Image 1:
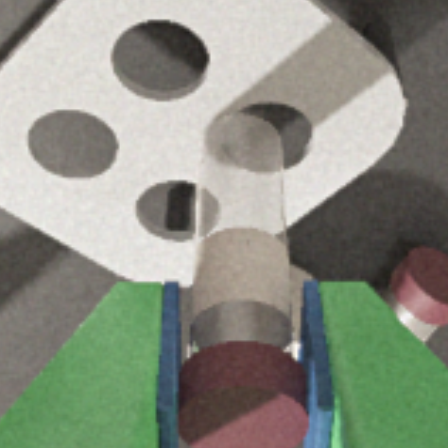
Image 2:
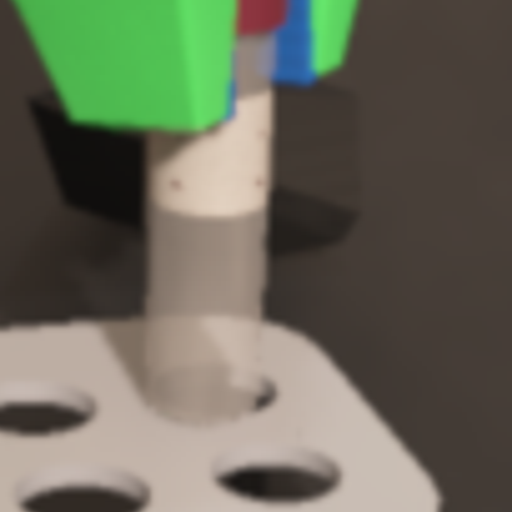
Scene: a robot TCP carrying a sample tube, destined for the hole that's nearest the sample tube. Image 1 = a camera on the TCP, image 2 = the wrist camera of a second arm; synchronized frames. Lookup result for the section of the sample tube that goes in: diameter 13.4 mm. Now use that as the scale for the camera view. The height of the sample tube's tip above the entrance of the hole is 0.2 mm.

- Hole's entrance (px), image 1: [267, 139]
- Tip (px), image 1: [239, 142]
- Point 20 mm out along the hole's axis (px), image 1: [271, 225]
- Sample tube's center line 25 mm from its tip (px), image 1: [240, 253]
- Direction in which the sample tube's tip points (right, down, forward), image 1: [0.01, -0.68, 0.74]
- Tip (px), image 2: [201, 403]
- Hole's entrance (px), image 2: [215, 389]
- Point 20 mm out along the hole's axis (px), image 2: [221, 235]
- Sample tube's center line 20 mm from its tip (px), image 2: [206, 246]
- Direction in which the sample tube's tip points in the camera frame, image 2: [-0.08, 0.85, 0.51]
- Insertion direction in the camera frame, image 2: [-0.08, 0.85, 0.51]
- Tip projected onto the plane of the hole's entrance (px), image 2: [201, 404]
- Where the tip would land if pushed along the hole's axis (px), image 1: [239, 141]
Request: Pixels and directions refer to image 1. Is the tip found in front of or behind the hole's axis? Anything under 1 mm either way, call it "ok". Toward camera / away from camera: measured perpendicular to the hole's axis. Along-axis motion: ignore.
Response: ok
